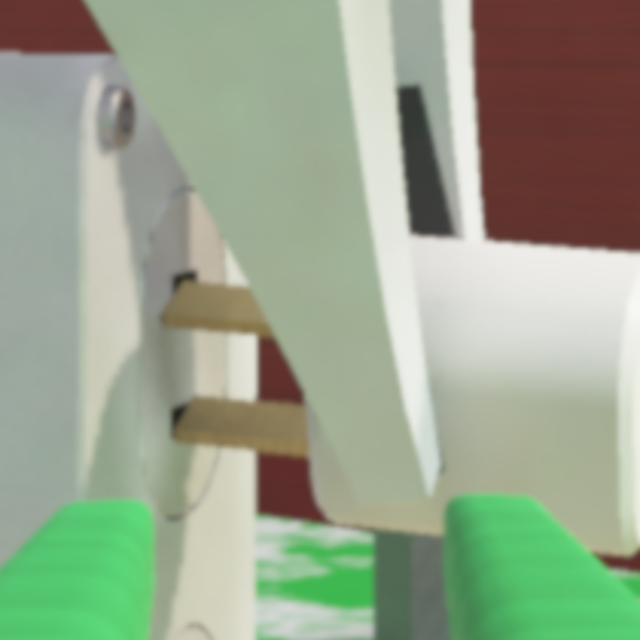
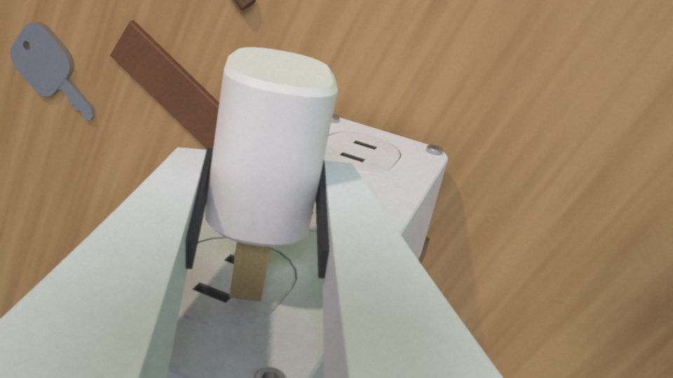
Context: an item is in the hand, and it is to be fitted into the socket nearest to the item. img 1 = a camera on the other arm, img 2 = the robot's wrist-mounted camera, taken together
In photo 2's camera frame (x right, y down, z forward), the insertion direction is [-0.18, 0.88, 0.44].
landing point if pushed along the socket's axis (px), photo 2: (246, 283)

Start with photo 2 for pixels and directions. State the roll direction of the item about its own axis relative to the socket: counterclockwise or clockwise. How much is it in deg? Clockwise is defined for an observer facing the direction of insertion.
25 degrees counterclockwise
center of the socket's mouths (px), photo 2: (228, 277)

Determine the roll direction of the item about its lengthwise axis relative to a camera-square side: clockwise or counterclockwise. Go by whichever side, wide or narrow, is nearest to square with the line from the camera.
counterclockwise

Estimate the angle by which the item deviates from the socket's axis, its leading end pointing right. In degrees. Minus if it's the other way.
-1
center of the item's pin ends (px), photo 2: (246, 280)
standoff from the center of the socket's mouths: 0.5 mm
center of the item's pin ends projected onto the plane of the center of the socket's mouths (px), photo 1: (170, 361)

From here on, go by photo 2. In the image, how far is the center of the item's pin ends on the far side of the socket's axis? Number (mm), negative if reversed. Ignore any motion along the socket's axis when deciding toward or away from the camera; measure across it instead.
-1.3
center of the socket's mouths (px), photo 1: (184, 352)

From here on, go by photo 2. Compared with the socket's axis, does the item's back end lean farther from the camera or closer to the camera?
farther
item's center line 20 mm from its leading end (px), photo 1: (379, 380)
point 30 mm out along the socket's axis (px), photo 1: (488, 364)
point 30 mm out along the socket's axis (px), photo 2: (245, 146)
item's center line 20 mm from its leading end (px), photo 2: (261, 194)
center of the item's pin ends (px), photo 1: (176, 361)
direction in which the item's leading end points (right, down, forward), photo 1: [-0.96, -0.07, 0.27]
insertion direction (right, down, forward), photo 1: [-0.96, -0.01, 0.27]

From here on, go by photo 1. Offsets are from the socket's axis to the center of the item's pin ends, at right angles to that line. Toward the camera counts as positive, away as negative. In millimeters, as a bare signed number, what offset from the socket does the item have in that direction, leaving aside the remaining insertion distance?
4.0
